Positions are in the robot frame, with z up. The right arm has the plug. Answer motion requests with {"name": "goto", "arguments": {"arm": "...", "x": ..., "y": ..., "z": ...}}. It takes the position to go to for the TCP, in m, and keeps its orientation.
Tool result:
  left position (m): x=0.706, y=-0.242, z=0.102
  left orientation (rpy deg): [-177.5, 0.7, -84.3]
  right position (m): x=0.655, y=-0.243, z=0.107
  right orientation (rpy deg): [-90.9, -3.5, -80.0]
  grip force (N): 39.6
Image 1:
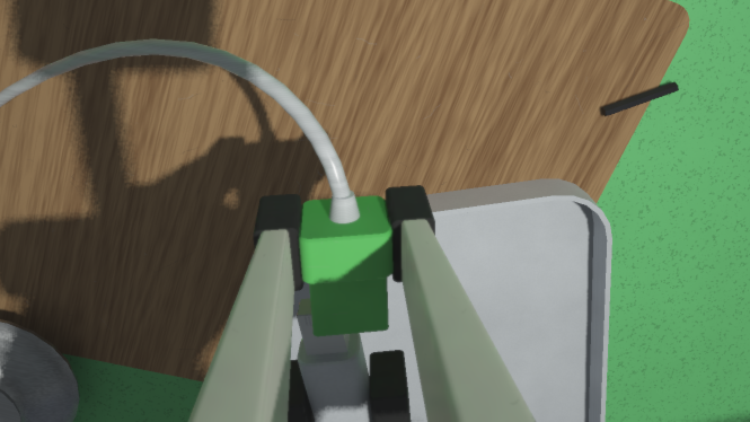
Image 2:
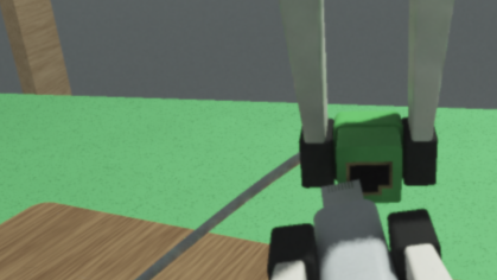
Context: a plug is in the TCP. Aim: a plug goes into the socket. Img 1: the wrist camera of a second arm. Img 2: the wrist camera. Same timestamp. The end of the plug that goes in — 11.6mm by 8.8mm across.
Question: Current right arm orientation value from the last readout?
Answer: [-90.9, -3.5, -80.0]
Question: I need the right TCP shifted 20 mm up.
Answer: {"name": "goto", "arguments": {"arm": "right", "x": 0.655, "y": -0.243, "z": 0.127}}
